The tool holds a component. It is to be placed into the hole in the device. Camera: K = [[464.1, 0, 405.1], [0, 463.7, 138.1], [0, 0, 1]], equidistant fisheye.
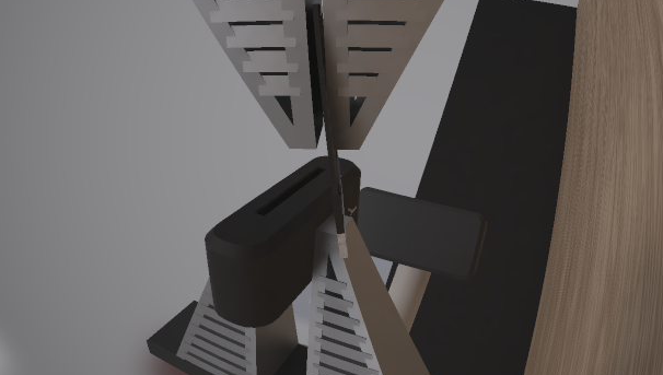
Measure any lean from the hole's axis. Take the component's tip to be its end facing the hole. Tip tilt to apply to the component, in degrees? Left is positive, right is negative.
+9°
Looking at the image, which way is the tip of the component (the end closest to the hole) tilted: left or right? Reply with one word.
right
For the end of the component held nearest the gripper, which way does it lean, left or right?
left
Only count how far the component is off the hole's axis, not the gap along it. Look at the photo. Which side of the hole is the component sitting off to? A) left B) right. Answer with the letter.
B
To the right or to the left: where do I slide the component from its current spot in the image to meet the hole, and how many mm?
To the left, 8.6 mm
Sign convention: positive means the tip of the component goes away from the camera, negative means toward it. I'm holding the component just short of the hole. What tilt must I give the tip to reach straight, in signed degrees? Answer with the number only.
3
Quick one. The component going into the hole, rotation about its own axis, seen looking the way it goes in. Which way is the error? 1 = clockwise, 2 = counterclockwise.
2
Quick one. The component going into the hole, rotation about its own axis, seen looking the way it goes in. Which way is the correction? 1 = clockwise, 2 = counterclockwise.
1
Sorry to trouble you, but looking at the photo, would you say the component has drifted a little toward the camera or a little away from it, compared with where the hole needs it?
toward
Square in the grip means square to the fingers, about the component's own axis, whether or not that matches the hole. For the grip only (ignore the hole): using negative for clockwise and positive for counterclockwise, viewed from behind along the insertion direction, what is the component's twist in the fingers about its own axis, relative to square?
7°
